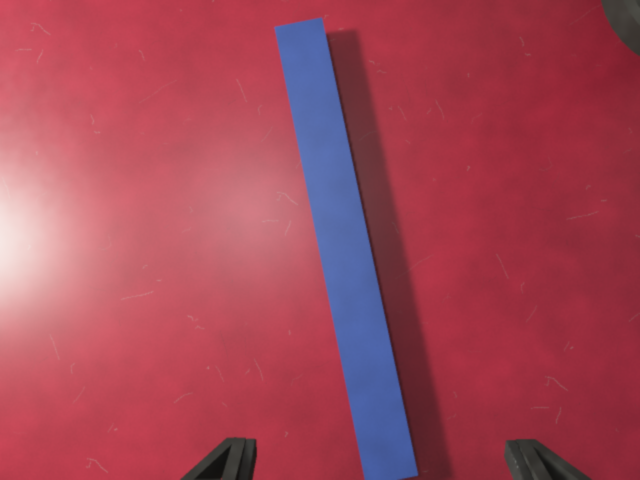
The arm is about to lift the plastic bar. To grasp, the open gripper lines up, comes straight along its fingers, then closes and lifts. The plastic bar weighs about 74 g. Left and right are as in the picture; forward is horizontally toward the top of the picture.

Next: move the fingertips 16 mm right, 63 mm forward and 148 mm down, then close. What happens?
A finger hits the plastic bar on the way in.

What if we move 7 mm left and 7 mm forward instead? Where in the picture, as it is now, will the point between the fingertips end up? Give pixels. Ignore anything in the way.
[349, 414]

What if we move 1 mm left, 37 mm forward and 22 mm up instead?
[379, 266]

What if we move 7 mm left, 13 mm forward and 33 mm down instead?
[344, 366]

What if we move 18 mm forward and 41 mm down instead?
[368, 346]
